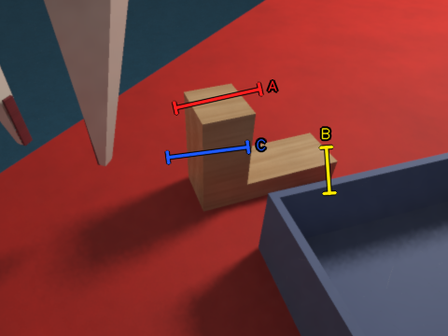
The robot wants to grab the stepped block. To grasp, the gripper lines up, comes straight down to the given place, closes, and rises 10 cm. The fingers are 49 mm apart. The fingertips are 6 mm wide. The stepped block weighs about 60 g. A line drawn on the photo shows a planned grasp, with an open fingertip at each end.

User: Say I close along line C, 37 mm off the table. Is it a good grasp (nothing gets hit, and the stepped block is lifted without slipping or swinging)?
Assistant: Yes.
